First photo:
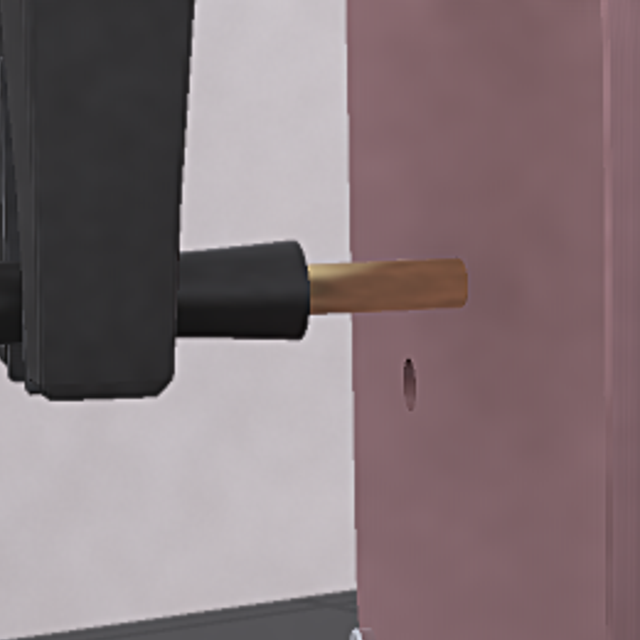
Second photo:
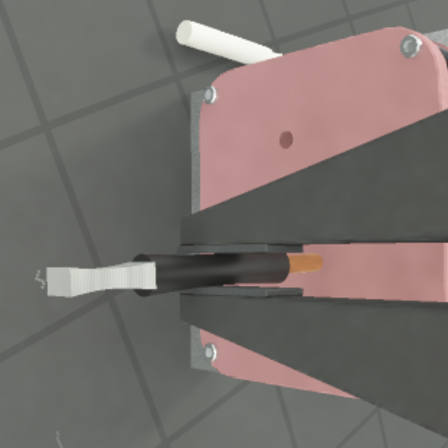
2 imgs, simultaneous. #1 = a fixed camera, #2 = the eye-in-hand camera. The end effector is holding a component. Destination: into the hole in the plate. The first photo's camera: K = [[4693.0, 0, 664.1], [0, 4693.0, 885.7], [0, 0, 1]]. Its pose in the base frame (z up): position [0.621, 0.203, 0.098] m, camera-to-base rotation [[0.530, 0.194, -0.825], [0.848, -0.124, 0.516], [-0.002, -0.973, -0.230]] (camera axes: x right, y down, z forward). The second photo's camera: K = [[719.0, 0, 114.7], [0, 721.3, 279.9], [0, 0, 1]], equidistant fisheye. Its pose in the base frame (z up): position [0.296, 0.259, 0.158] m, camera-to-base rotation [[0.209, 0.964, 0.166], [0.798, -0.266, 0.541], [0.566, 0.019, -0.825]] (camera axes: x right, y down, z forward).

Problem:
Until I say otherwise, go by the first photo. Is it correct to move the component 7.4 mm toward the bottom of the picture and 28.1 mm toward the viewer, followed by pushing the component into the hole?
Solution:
Not yet. That move goes the wrong way. Tilt the component's tail end 3 deg away from the viewer, pivoting on its tip. Move the component 7.4 mm toward the bottom of the picture and 28.1 mm away from the viewer. Then slide it straight in.
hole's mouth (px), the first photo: [409, 384]
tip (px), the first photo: [460, 283]
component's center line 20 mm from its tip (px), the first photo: [191, 294]
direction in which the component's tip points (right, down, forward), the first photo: [0.94, -0.08, 0.34]
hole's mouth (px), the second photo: [286, 139]
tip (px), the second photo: [316, 262]
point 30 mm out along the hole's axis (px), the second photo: [182, 121]
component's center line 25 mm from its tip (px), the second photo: [229, 268]
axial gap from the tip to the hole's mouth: 2.8 mm
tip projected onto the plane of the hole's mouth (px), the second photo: [324, 262]
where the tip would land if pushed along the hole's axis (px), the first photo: [498, 281]

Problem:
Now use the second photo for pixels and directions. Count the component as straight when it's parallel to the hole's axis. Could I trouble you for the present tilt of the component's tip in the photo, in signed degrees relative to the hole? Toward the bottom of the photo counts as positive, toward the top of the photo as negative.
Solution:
-3°
